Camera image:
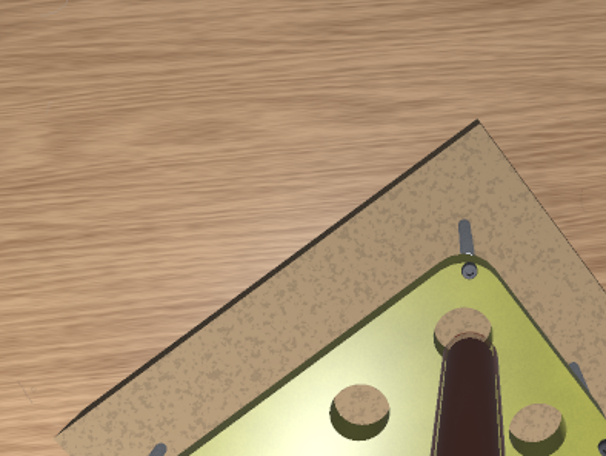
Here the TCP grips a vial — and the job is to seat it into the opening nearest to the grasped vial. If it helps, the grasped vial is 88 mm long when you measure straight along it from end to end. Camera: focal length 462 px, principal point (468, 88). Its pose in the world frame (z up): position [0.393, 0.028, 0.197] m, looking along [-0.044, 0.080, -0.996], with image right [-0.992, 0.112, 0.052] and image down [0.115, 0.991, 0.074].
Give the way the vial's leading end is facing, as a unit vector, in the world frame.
[-0.06, 0.07, -1.00]
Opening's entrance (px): (463, 336)
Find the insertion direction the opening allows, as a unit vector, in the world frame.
[0.00, 0.00, -1.00]
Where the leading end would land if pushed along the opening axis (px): (467, 325)
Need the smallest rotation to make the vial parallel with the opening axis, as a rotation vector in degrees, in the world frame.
[-4, -4, 0]
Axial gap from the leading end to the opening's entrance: 16 mm
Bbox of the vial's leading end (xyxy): [445, 332, 495, 382]
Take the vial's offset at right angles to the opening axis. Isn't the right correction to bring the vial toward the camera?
No
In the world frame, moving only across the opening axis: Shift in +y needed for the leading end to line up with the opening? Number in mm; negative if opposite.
3
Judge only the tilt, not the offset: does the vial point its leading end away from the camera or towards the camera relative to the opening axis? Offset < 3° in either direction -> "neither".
Away
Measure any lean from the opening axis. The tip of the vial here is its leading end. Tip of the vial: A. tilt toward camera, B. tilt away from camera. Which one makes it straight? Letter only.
A
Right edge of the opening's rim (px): (493, 333)
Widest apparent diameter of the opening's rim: 60 px
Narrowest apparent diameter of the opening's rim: 57 px
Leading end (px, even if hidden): (470, 357)
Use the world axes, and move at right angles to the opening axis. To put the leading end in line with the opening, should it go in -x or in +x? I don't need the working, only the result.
+x
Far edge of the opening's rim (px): (465, 364)
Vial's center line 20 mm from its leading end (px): (469, 405)
